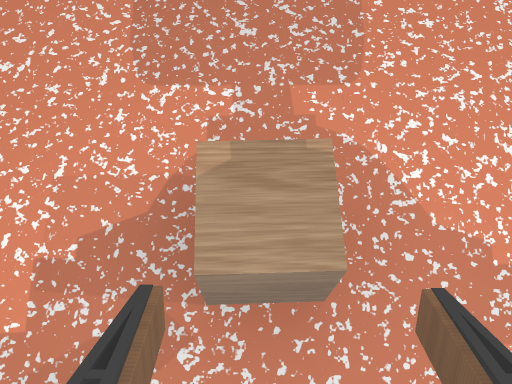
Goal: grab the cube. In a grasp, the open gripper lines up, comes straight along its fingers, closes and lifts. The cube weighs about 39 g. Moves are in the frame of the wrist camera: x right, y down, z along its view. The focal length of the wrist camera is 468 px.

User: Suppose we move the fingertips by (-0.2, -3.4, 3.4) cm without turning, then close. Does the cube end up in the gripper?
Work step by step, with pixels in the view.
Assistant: Open fingertips: (179, 168) and (372, 171)
Their height above the table: 3.3 cm
Way in: clear.
The fingers overlap it by 1.6 cm from their tips.
Width at the pads: 3.9 cm
Once gripped, the pads press on it head-on.
Weight: about 39 g
Center of mass: (265, 227)
The pads can hold that.
Answer: Yes
